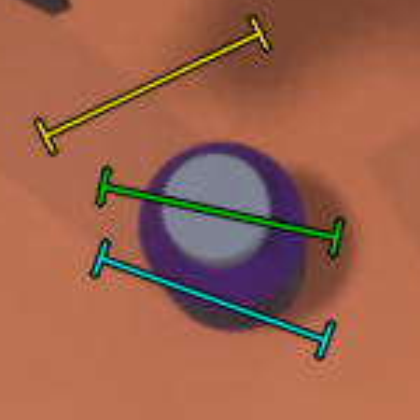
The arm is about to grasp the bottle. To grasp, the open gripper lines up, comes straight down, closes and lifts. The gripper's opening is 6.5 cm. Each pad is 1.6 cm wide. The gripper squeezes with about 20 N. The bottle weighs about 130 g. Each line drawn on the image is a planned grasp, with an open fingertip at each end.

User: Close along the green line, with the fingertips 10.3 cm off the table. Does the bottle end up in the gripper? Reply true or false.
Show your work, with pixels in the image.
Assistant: Open fingertips: (103, 186) and (336, 237)
Way in: clear.
The fingers overlap it by 2.1 cm from their tips.
Width at the pads: 2.8 cm
Once gripped, the pads press on it head-on.
Weight: about 130 g
Center of mass: (226, 239), 0.1 cm horizontally from the middle of where it's gripped
The pads can hold that.
Answer: true
